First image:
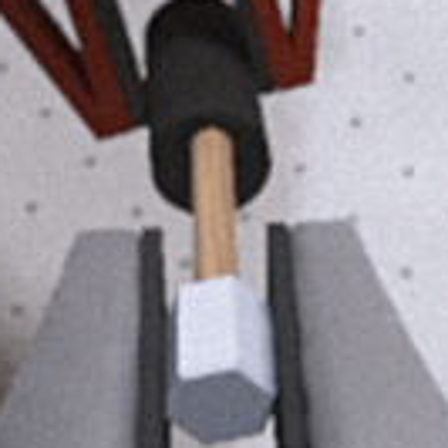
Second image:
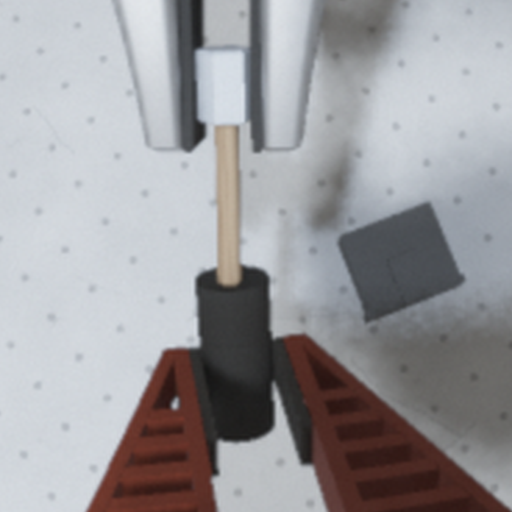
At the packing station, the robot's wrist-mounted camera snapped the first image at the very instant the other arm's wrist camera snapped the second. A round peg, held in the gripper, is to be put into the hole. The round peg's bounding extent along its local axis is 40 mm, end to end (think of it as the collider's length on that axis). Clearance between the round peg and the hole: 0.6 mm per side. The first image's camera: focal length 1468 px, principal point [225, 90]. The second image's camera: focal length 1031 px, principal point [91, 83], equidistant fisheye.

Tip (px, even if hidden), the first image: [210, 143]
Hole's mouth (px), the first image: [210, 165]
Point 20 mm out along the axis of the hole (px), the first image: [224, 278]
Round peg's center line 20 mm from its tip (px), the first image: [215, 257]
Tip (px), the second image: [229, 282]
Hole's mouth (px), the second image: [231, 277]
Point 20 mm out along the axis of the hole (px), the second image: [224, 167]
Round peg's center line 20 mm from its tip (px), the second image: [227, 169]
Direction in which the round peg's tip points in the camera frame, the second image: [0.05, 0.99, 0.16]
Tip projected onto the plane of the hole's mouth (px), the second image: [229, 283]
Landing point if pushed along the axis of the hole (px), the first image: [210, 142]
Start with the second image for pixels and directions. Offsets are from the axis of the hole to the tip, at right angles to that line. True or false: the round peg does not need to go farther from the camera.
False
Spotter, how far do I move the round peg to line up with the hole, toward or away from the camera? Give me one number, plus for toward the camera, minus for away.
-3 mm
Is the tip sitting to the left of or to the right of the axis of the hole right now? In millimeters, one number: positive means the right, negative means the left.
0
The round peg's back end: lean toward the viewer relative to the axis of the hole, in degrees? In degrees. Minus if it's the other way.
-1
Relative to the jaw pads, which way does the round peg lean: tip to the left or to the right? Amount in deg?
0°
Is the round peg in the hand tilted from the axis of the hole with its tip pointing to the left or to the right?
Left
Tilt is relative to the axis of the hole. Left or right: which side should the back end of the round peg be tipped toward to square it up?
Left
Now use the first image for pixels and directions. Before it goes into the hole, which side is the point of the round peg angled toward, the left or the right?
It's angled toward the right.
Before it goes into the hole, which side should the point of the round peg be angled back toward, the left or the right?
It should be angled back toward the left.
